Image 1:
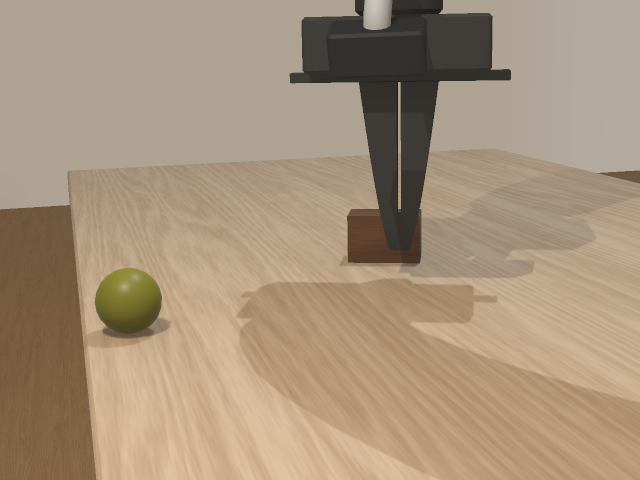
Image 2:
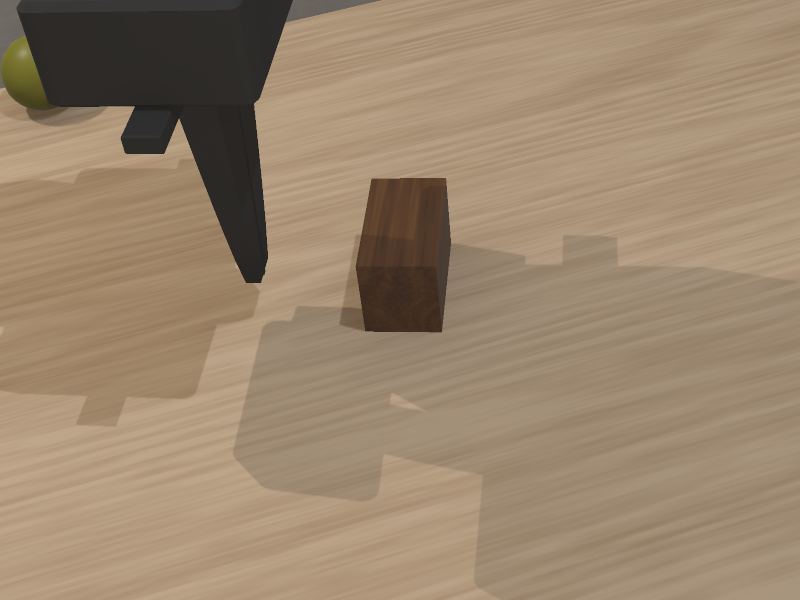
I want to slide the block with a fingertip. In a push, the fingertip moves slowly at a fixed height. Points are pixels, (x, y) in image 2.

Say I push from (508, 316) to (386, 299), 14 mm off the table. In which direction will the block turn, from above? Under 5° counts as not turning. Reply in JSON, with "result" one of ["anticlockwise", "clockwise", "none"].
{"result": "clockwise"}
